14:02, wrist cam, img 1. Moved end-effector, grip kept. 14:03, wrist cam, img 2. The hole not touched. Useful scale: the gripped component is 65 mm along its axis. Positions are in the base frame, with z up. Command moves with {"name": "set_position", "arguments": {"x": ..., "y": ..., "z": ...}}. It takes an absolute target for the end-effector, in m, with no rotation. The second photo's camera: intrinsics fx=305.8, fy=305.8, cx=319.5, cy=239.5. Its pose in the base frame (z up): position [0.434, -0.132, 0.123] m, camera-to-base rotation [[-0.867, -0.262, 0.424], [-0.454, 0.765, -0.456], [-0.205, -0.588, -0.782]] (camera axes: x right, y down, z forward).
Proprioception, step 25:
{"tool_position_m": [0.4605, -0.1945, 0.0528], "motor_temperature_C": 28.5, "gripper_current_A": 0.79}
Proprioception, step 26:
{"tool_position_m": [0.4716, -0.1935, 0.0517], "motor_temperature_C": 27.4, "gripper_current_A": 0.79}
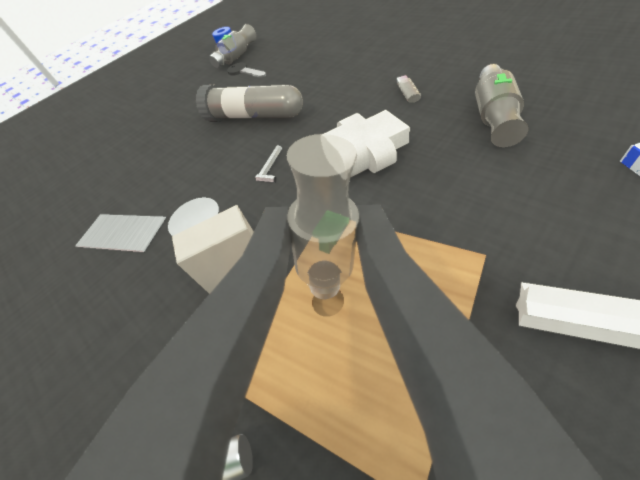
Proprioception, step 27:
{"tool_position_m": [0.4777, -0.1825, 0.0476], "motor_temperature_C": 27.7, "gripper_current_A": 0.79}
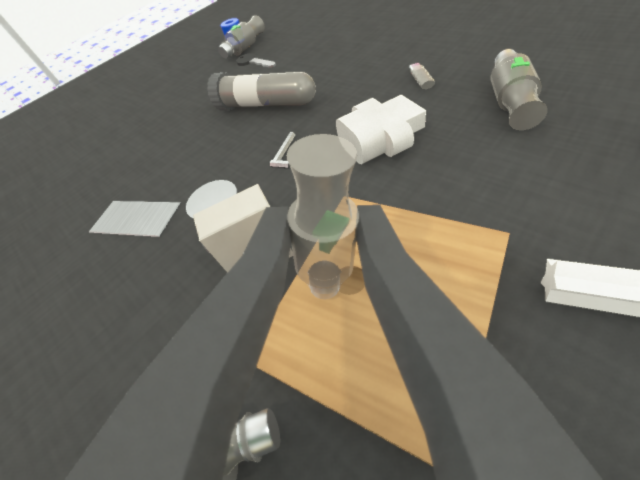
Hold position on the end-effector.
{"name": "set_position", "arguments": {"x": 0.4777, "y": -0.1825, "z": 0.0476}}
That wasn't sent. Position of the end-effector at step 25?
[0.4605, -0.1945, 0.0528]
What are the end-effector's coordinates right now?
[0.4777, -0.1825, 0.0476]
